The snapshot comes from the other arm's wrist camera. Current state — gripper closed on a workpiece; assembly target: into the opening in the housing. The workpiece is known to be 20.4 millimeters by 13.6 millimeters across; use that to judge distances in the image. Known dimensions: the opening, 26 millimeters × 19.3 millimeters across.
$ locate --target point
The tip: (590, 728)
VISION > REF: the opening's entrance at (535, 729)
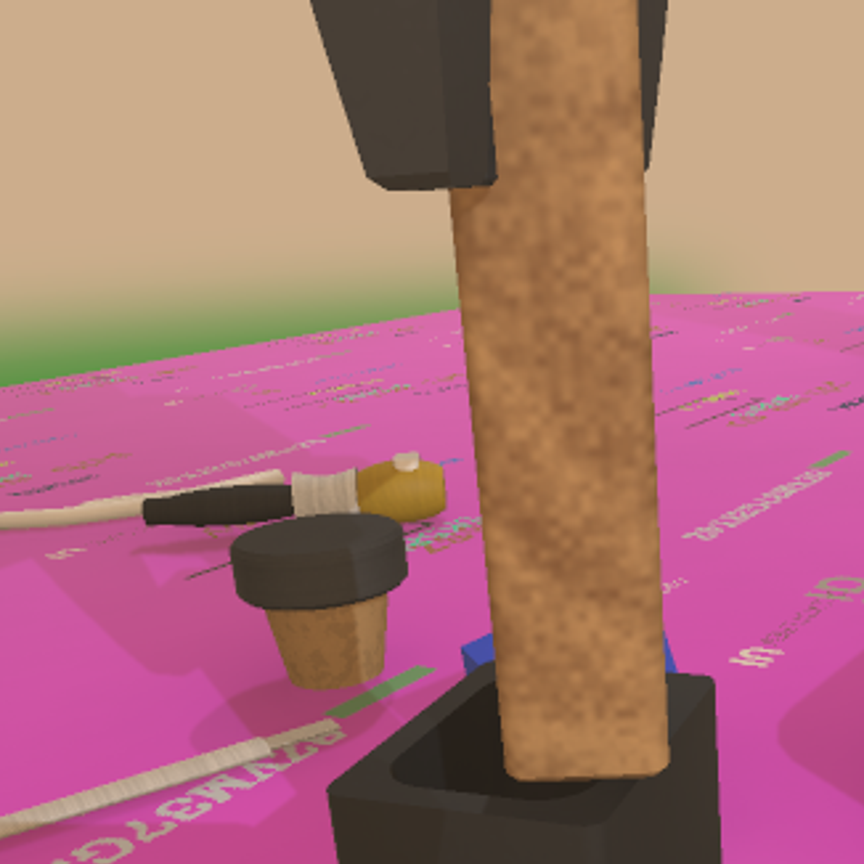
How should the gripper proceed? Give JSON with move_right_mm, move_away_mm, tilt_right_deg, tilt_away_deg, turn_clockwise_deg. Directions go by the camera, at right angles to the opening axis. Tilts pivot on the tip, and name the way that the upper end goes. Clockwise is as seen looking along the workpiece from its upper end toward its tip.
{"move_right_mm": -4.9, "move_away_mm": 2.3, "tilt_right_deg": 0, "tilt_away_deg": 3, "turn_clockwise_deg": 20}

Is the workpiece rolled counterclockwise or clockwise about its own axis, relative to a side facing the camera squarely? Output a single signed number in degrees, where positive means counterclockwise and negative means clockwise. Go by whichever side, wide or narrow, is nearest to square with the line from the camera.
-3.2

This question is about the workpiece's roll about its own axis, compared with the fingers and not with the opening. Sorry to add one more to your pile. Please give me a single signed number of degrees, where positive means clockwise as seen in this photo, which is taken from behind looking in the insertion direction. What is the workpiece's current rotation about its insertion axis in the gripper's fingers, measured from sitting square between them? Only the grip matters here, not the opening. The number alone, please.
-20.3

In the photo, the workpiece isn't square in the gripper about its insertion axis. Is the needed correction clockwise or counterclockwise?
Clockwise

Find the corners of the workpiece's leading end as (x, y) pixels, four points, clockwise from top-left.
(530, 688), (655, 682), (660, 776), (514, 783)

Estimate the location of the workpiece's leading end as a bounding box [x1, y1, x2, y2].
[514, 682, 660, 783]

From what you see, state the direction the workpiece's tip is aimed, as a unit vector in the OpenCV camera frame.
[0.05, 0.92, 0.38]

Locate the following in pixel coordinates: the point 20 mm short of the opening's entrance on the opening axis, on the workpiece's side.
(515, 515)

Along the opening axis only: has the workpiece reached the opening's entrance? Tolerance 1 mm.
Yes

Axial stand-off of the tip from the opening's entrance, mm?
1 mm

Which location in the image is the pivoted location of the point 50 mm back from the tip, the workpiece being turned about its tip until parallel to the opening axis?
(543, 123)

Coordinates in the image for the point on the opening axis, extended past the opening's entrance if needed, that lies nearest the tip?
(534, 723)

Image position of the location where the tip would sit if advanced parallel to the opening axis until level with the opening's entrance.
(590, 735)
